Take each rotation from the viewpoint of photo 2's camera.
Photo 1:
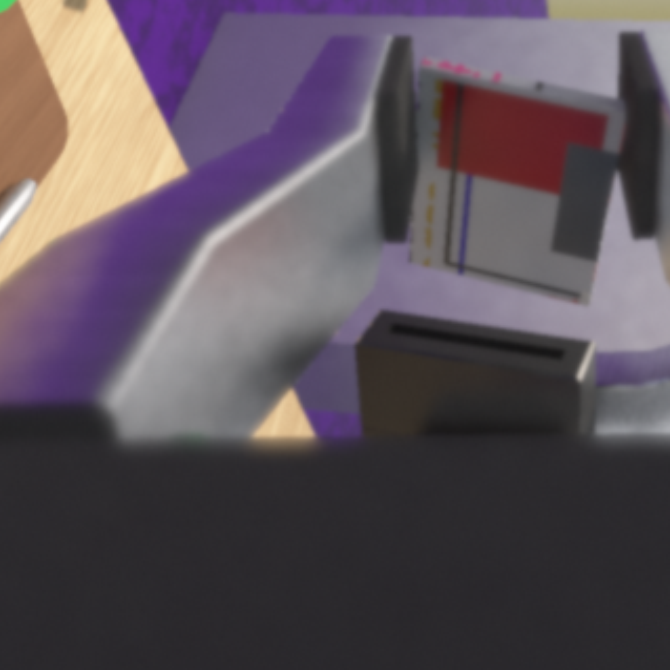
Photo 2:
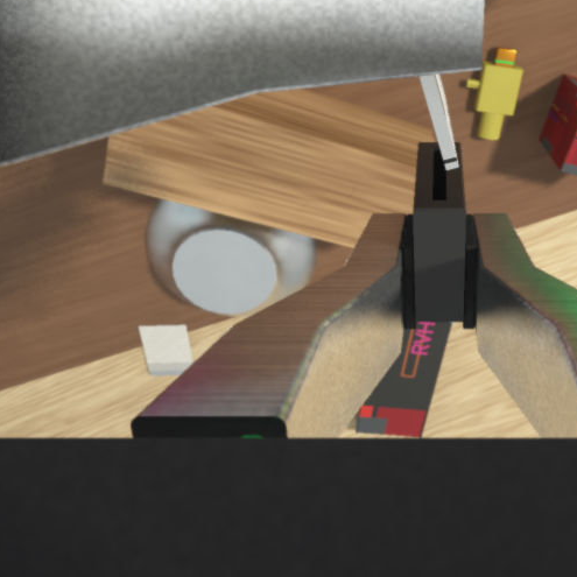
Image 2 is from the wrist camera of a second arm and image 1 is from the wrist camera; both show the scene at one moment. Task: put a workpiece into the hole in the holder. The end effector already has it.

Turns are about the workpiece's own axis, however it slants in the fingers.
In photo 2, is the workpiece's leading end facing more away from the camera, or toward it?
away
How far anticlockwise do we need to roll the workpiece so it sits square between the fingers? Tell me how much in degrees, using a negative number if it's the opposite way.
14
